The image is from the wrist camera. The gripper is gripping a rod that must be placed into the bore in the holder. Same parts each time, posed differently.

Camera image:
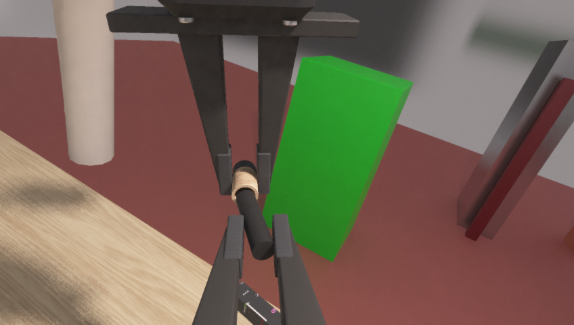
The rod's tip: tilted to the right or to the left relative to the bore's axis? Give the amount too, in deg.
10.7° left
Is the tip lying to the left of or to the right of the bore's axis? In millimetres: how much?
0 mm
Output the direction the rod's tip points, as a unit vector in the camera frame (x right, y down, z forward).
[-0.31, -0.46, 0.83]

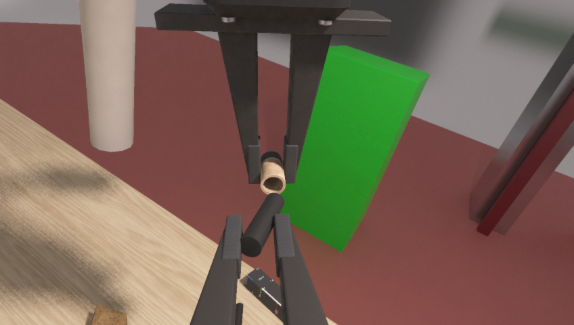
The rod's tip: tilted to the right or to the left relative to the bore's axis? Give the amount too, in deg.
17.9° right
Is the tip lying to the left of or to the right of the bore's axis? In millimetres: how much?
0 mm
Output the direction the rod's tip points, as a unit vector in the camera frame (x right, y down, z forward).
[0.23, -0.37, 0.90]

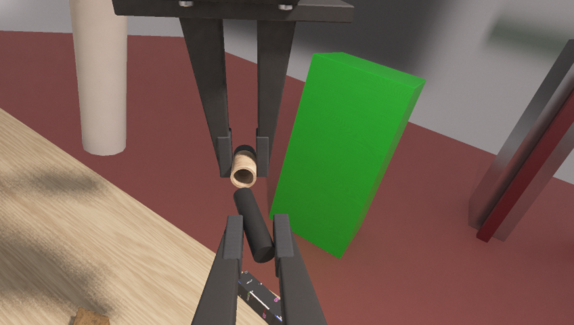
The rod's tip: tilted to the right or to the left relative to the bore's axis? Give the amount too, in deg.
15.9° left
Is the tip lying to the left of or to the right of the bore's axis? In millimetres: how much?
0 mm
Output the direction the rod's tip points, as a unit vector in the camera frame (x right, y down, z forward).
[-0.34, -0.56, 0.76]

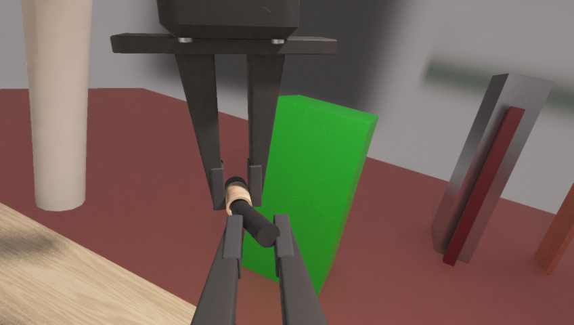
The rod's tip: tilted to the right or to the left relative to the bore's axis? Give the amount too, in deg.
13.7° left
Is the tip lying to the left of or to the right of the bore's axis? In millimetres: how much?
0 mm
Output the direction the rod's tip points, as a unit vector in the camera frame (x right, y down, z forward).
[-0.43, -0.14, 0.89]

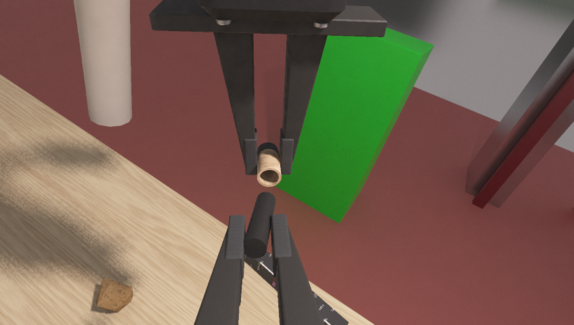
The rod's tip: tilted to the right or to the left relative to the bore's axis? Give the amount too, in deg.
8.1° right
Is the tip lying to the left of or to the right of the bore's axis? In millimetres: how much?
2 mm left
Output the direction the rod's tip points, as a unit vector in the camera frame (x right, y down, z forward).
[0.06, -0.39, 0.92]
